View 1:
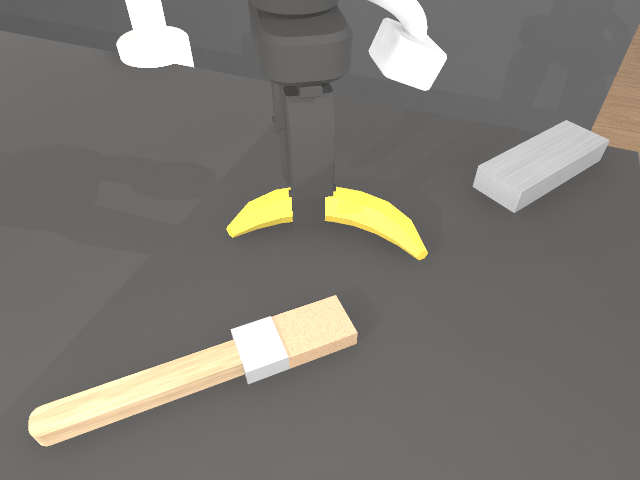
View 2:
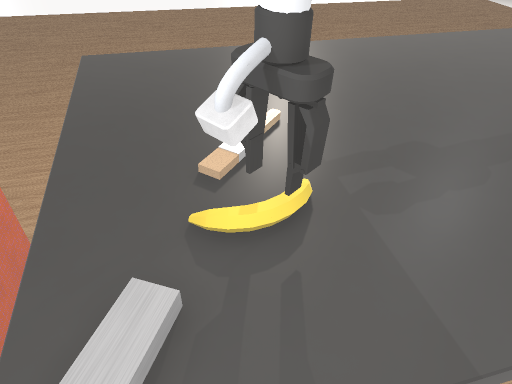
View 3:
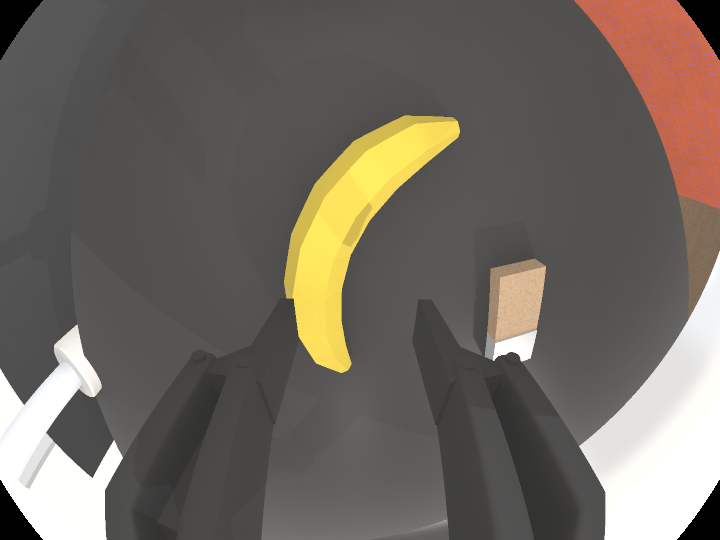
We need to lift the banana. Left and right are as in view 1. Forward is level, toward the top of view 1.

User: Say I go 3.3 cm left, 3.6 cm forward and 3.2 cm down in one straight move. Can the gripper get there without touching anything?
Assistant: No.
